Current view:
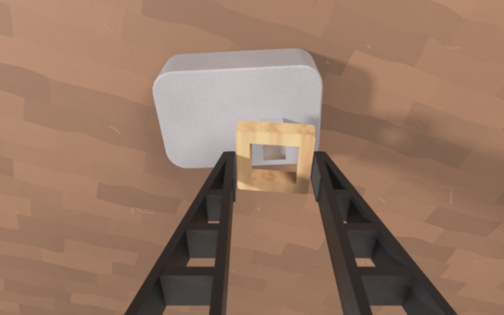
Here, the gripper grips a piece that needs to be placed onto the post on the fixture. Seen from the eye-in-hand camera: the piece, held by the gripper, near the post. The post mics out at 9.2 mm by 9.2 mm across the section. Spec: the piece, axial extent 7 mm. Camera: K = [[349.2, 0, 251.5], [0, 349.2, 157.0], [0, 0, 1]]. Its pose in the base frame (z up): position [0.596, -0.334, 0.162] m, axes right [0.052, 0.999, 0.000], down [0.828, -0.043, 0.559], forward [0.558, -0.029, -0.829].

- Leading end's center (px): (274, 152)
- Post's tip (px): (274, 150)
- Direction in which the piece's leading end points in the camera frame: [0.12, -0.61, 0.78]
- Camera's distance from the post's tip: 14.1 cm
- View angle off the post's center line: 33°
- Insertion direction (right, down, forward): [0.00, -0.56, 0.83]
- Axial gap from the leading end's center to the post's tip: 4 mm
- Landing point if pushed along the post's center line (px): (274, 147)
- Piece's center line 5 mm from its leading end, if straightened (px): (275, 160)

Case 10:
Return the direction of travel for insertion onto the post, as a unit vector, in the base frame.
[0.00, 0.00, -1.00]

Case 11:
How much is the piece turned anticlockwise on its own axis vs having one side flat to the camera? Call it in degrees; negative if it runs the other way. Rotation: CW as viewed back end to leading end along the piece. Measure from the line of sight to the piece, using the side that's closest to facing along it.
3

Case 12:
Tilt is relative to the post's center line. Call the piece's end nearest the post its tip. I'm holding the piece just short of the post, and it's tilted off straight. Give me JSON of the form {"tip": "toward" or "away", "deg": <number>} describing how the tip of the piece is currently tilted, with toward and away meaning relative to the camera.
{"tip": "toward", "deg": 3}

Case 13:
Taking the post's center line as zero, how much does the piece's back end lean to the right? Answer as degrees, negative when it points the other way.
-7

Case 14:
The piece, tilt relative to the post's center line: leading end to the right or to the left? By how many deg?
Right, 7°

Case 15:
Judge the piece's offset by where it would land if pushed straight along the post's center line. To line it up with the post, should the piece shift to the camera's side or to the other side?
the other side

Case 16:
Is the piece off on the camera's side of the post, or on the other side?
the camera's side

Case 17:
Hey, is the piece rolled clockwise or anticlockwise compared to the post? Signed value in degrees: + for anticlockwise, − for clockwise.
-3

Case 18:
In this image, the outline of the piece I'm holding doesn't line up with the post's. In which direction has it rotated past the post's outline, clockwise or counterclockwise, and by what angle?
Clockwise, 3°.
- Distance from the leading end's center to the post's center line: 1 mm
